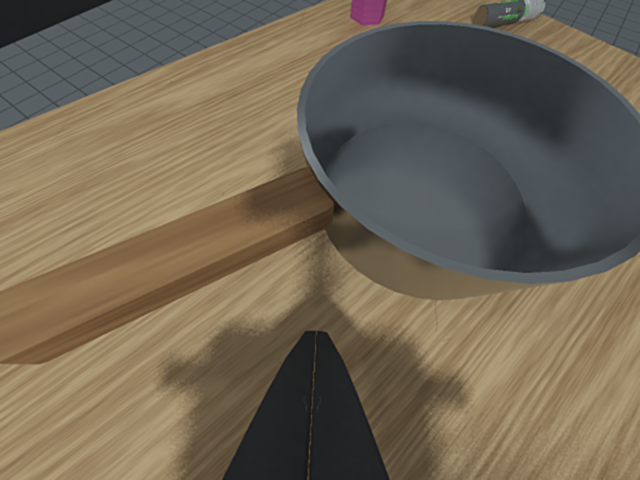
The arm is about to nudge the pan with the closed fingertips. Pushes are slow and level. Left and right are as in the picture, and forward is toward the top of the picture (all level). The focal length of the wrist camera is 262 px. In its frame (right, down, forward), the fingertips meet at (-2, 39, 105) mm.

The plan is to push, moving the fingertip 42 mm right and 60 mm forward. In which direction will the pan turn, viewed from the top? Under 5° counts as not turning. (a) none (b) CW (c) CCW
a

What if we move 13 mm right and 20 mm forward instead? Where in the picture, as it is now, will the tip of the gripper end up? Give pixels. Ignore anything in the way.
(345, 288)

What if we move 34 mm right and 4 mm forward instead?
(397, 325)

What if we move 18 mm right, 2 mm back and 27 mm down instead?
(352, 345)
